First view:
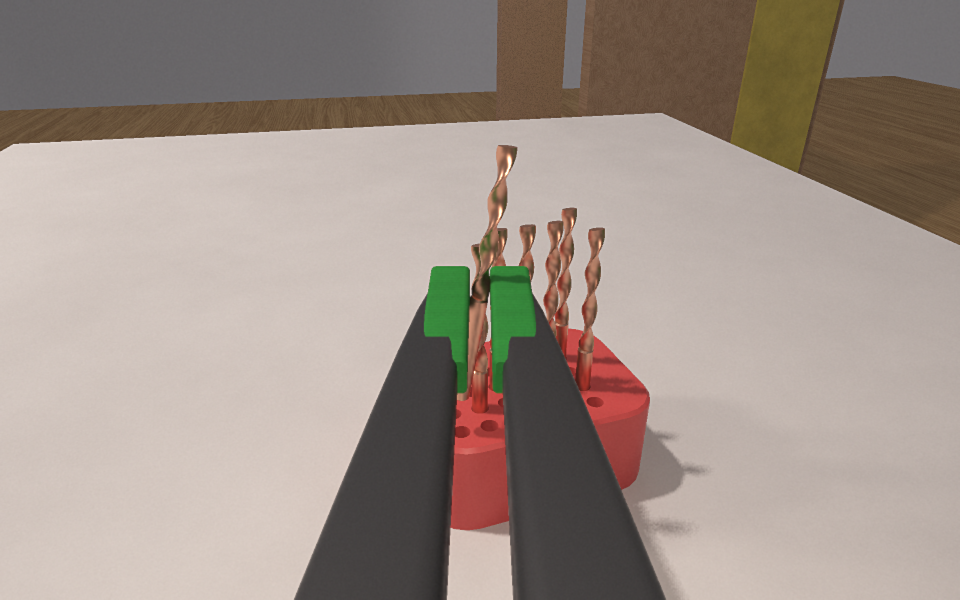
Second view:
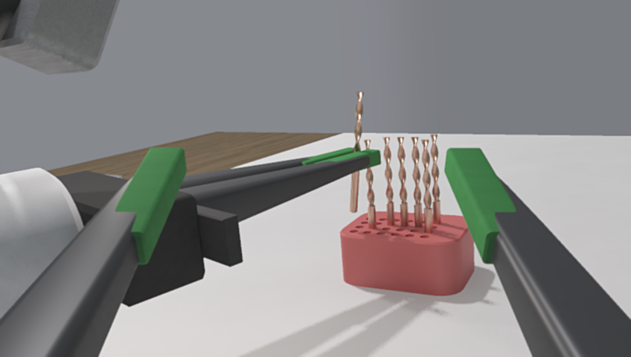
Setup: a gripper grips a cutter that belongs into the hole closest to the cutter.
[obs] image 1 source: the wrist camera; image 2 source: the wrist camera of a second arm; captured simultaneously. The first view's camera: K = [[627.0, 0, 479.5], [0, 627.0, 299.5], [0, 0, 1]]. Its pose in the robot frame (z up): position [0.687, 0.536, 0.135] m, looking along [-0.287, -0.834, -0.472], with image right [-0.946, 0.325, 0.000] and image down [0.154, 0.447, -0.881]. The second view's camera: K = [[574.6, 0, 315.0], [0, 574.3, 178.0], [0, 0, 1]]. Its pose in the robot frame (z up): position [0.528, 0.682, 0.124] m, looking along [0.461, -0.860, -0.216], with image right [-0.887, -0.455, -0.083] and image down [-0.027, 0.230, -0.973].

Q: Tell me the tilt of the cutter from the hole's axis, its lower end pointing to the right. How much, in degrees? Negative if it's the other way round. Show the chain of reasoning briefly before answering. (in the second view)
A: Lower end at (353, 211)
50 mm back along its center line: (358, 120)
If it were straight, that would be at (346, 118)
The difference has a component of 11.5 px to the right
At about 1.97 px/mm, that's 11.5 / 1.97 = 5.8 mm
Its rear end leans asin(5.8 / 50) = 7° that way, so its lower end points to the left
Answer: -7
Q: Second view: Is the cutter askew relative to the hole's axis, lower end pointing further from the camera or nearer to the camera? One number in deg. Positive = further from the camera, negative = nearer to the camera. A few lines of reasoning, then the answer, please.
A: If it were straight, the cutter would be seen about 74° from end-on
It's seen about 67° from end-on
Its rear end leans 74 - 67 = 7° nearer to the camera, so its lower end points further from the camera
Answer: 7
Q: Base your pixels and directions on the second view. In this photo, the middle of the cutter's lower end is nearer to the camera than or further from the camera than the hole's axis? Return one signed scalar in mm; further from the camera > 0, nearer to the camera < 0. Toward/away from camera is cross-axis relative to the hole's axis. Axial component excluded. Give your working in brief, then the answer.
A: The second view: lower end at (353, 211), hole at (353, 231)
The first view: lower end at (460, 396), hole at (461, 431)
Let g be the gap along the axis, d the offset away from the second view's camera, and s the offset to the right in the second view
s ≈ 0.5 mm
In the second view it looks 10.3 mm out along the axis: 0.95 g + 0.31 d = 10.3
In the first view it looks 0.0 mm across the axis (right is positive): -0.66 d + 0.75 s = 0.0
Solving: g = 10.7 mm, d = 0.6 mm
Answer: 0.6
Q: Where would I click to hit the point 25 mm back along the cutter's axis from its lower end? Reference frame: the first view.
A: (476, 311)
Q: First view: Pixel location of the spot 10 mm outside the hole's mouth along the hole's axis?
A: (460, 400)
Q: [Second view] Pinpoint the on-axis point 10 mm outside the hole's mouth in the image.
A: (352, 213)
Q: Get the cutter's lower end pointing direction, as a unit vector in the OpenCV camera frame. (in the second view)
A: [-0.03, 0.94, 0.33]
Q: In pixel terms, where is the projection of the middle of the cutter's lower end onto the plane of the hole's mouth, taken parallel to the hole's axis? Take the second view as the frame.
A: (354, 230)
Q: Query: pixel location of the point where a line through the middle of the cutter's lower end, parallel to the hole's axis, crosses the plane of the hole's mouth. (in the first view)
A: (461, 430)
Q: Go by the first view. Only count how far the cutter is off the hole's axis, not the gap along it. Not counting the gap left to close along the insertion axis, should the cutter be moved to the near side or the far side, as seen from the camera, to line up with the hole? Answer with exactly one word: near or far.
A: near
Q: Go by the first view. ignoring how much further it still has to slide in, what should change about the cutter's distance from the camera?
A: make it closer
